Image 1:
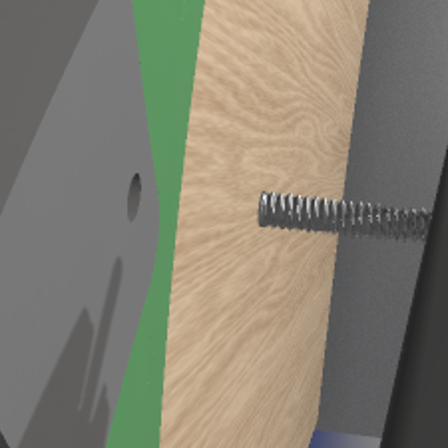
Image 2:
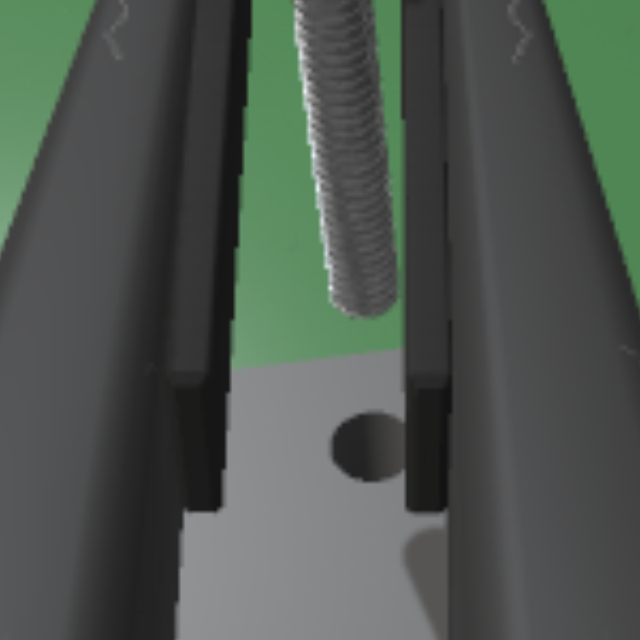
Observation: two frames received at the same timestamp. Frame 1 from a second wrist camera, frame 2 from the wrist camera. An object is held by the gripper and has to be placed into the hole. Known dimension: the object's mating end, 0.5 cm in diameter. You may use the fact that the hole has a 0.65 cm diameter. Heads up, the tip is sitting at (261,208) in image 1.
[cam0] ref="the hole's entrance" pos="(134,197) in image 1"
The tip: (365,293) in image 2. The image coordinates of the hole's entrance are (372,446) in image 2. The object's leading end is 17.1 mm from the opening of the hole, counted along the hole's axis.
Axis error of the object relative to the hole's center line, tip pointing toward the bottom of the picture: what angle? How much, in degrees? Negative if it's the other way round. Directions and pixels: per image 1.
1
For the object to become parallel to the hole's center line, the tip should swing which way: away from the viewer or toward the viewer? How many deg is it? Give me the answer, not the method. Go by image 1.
2° toward
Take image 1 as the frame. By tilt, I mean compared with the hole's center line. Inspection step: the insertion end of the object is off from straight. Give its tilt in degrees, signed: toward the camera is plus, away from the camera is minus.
-2°
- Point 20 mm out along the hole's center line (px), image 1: (281,217)
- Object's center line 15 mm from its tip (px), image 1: (374,221)
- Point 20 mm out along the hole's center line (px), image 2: (363,280)
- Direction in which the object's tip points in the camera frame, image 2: [0.06, 0.74, 0.66]
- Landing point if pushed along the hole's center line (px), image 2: (373,433)
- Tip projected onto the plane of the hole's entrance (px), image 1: (136,192)
